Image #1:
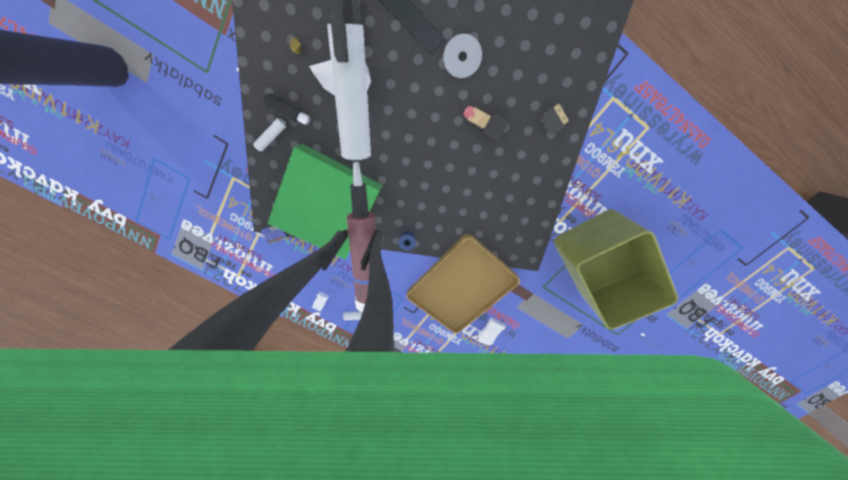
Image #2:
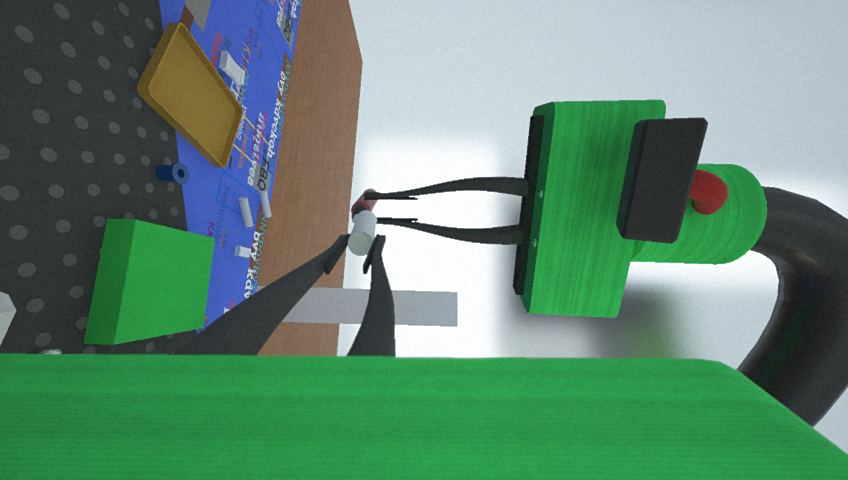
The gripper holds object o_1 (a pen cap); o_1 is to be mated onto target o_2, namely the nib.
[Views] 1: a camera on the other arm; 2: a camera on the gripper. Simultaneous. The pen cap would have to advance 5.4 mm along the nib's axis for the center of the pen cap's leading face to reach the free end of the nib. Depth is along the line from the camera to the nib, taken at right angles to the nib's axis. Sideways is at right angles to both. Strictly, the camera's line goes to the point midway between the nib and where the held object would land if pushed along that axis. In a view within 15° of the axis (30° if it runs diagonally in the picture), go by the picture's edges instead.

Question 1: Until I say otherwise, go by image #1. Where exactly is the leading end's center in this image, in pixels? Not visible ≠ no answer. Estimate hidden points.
[356, 155]

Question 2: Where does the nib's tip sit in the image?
[356, 162]

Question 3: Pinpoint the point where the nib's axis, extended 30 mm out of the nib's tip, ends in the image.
[350, 95]

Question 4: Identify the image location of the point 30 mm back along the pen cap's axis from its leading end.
[350, 81]

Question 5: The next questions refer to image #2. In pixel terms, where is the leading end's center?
[366, 219]

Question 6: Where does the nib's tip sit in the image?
[354, 221]

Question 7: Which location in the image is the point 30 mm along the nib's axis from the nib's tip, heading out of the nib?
[344, 235]

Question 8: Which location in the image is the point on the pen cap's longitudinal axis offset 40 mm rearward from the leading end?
[362, 238]

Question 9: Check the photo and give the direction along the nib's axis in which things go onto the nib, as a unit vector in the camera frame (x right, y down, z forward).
[-0.01, -0.32, 0.95]

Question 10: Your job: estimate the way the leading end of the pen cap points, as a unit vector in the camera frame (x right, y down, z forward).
[-0.09, -0.30, 0.95]

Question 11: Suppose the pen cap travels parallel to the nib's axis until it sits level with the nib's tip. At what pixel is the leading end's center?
[367, 217]

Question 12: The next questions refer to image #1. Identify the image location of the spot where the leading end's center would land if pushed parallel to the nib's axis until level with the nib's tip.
[357, 167]

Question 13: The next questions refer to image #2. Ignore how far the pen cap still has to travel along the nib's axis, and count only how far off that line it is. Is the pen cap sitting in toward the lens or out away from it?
in

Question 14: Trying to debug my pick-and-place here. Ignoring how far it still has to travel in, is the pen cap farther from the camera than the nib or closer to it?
Closer

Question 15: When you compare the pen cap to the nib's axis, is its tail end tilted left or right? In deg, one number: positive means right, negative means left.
3

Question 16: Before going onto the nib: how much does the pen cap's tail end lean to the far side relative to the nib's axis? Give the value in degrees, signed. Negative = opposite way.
-4

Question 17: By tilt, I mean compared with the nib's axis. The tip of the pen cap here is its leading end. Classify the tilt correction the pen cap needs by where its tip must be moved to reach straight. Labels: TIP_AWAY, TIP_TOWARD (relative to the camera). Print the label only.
TIP_TOWARD
